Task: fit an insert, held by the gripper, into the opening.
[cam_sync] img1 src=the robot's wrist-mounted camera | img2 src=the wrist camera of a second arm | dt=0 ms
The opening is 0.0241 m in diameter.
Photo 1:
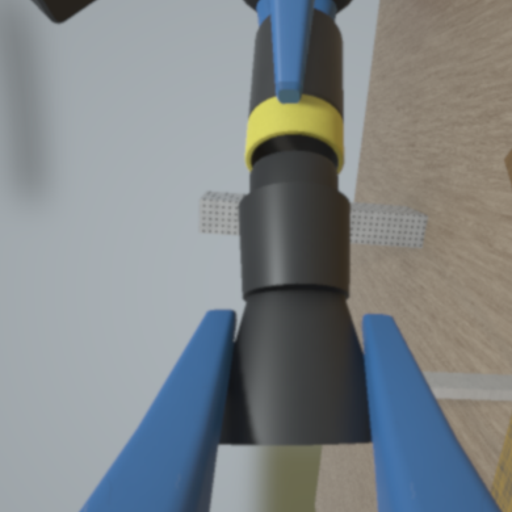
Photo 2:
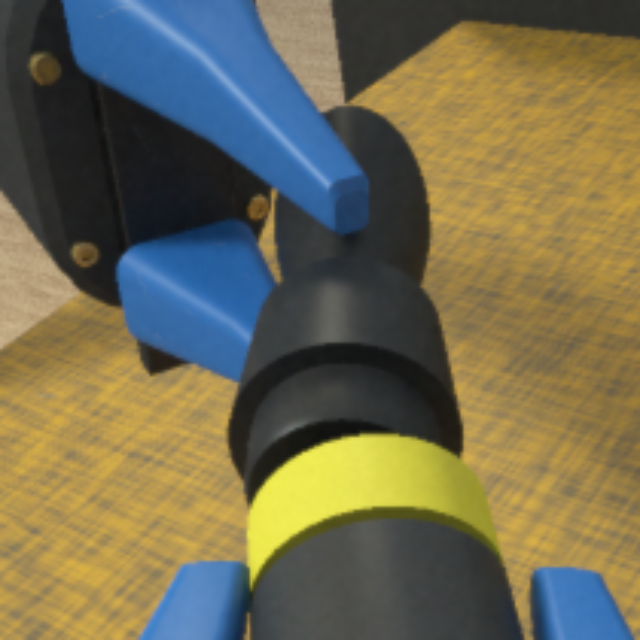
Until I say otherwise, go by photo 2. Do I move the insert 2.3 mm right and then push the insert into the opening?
No. Swing the insert's back end 6° left and 3° closer to the camera, pivoting on its tip. Then make that move, and slide it straight in.
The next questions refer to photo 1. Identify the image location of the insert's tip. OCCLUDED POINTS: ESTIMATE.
[293, 174]
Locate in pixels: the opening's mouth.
[294, 164]
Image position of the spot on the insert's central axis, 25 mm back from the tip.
[295, 264]
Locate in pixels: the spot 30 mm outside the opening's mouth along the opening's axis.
[290, 264]
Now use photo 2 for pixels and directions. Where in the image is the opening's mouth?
[368, 525]
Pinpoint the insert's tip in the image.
[344, 497]
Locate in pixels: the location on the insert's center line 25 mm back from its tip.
[348, 376]
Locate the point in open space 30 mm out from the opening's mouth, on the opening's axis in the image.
[345, 368]
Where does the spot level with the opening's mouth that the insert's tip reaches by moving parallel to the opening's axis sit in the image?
[348, 527]
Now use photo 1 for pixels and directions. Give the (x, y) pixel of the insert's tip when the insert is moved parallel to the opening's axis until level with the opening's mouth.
[294, 158]
